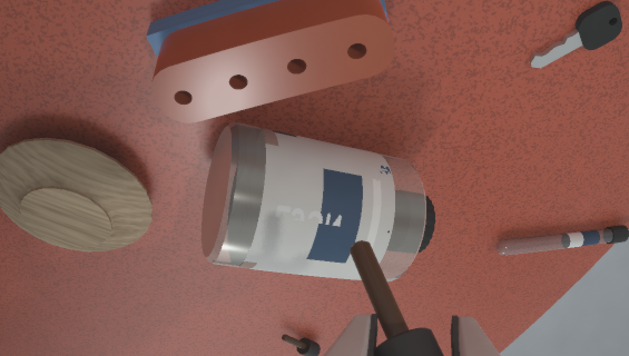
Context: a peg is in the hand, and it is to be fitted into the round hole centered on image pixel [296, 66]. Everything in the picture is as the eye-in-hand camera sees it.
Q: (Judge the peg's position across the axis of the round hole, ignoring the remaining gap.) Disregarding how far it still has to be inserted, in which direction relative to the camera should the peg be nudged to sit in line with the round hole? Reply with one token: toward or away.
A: toward
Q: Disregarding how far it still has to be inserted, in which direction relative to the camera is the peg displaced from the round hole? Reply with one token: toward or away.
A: away
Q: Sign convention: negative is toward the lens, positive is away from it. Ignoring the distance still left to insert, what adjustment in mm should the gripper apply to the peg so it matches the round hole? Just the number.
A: -9
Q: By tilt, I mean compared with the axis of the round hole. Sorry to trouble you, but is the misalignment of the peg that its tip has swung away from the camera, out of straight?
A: No
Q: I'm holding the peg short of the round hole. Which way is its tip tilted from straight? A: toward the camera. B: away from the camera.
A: A
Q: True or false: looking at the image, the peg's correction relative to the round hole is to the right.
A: False
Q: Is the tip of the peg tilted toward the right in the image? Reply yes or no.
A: no
